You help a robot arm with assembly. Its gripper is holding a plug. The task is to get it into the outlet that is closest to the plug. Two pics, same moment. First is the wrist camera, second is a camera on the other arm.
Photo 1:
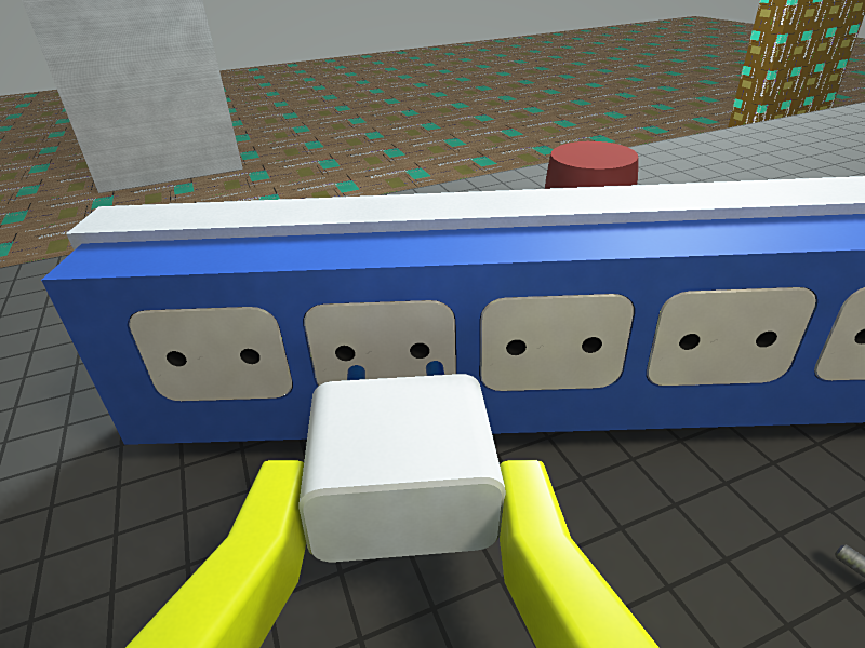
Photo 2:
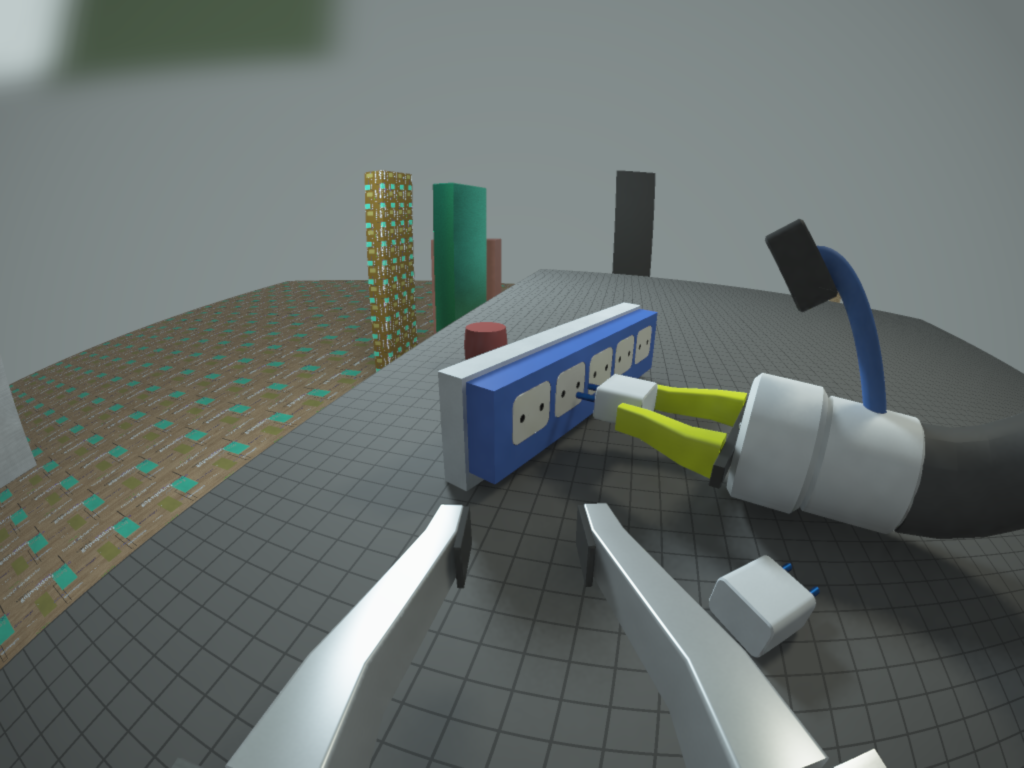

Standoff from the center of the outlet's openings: 6.6 mm
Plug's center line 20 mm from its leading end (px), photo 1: [399, 427]
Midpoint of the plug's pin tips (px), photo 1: [395, 368]
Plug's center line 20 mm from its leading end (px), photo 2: [611, 397]
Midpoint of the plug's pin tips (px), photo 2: [582, 390]
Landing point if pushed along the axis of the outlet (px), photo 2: [573, 387]
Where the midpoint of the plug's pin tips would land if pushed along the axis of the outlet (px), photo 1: [397, 352]
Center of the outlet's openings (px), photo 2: [570, 389]
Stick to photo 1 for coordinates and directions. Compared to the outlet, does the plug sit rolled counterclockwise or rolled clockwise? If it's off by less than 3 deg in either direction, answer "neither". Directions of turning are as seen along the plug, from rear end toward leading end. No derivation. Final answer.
neither
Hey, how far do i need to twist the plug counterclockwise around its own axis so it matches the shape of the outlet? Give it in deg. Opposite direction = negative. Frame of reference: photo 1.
2
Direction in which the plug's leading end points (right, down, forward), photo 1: [-0.09, -0.57, 0.82]
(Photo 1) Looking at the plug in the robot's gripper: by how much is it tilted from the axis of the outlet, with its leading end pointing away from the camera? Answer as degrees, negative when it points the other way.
1
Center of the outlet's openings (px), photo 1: [382, 352]
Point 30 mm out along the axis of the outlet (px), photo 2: [613, 401]
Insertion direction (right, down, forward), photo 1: [0.00, -0.57, 0.82]
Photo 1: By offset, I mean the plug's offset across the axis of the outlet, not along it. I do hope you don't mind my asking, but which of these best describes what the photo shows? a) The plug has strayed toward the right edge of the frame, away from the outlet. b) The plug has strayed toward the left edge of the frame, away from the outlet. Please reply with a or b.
a
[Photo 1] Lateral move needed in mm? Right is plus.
-3.7 mm
